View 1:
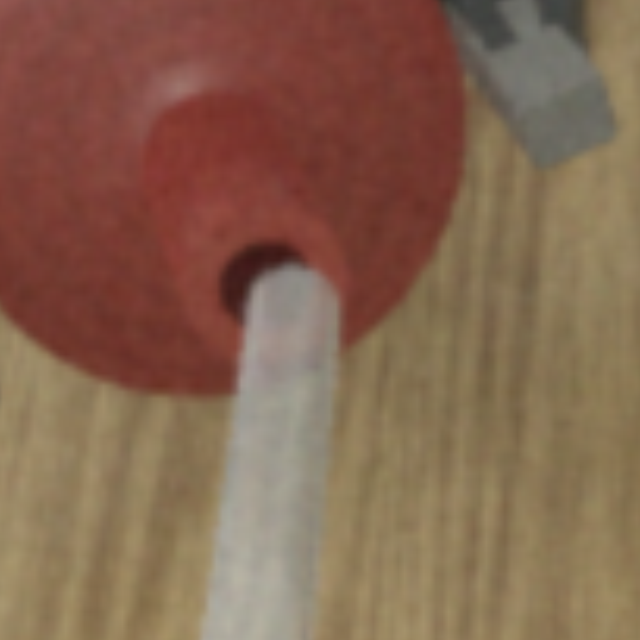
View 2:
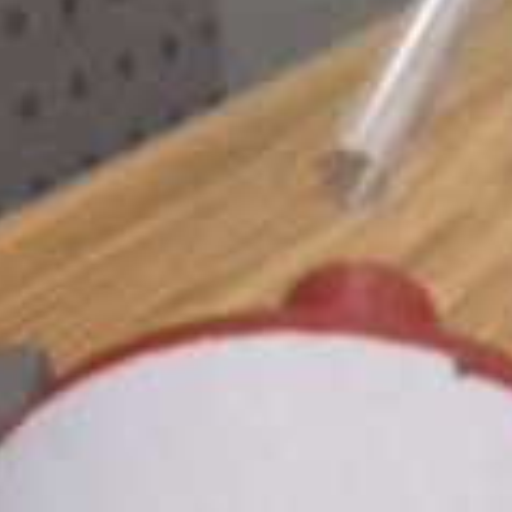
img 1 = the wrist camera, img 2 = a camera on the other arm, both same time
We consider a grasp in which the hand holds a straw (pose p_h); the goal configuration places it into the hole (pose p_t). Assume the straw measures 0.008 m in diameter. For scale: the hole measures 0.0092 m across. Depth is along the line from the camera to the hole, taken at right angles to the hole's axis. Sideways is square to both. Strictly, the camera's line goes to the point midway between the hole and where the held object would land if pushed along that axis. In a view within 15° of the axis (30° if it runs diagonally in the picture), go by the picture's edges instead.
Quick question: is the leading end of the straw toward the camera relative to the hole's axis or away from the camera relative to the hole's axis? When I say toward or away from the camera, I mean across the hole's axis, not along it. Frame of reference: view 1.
Toward
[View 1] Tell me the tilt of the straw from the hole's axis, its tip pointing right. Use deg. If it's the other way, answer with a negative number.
13.9
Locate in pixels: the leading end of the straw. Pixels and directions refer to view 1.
[294, 308]
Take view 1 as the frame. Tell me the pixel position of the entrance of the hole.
[266, 286]
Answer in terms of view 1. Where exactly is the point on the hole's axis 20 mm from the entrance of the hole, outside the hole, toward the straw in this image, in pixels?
[306, 379]
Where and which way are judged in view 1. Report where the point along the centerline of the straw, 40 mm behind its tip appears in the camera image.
[266, 563]
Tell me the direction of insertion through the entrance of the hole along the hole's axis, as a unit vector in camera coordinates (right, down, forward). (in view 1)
[-0.22, -0.62, 0.76]
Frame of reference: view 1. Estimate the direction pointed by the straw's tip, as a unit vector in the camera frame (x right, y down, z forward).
[0.02, -0.67, 0.74]
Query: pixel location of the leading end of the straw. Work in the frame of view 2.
[351, 180]
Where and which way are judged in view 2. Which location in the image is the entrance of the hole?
[358, 325]
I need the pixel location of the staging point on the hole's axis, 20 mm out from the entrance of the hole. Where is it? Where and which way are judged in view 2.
[371, 211]
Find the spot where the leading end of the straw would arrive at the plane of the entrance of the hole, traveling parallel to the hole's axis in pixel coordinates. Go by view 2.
[338, 280]
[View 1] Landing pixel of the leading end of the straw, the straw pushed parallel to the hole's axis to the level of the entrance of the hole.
[259, 229]
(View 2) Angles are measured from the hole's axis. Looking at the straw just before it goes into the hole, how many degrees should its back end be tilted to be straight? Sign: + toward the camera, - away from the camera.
-4.7°
